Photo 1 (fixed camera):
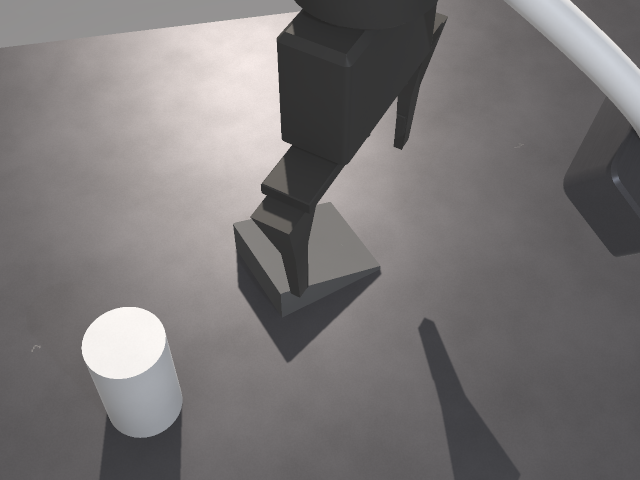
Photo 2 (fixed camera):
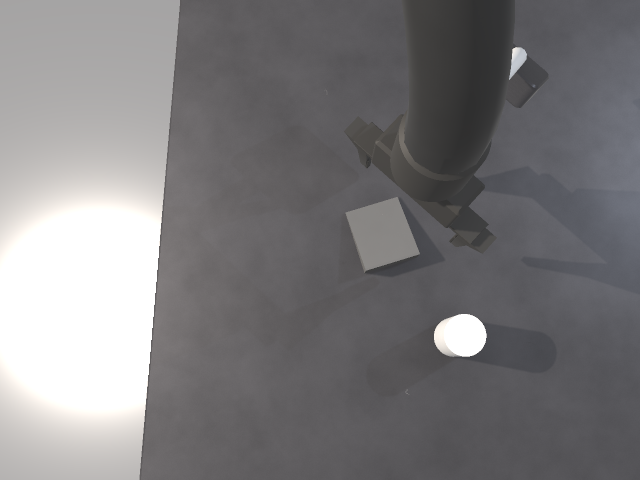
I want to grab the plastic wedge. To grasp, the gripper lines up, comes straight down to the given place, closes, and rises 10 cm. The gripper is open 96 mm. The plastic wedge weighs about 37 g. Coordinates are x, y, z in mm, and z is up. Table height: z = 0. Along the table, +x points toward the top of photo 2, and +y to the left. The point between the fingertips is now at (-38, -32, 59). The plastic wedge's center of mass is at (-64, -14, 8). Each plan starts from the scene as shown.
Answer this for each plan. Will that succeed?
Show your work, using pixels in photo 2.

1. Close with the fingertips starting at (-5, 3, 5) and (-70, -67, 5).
Open fingertips: (365, 181) and (440, 248)
Their height above the table: 5 mm
Way in: clear.
The fingers overlap it by 5 mm from their tips.
They meet a corner or a slope.
That's too steep for friction to hold.
Answer: No.

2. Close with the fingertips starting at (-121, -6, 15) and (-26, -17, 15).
Open fingertips: (377, 302) and (387, 200)
Their height above the table: 15 mm
Way in: clear.
The fingers overlap it by 7 mm from their tips.
They meet a corner or a slope.
That's too steep for friction to hold.
Answer: No.
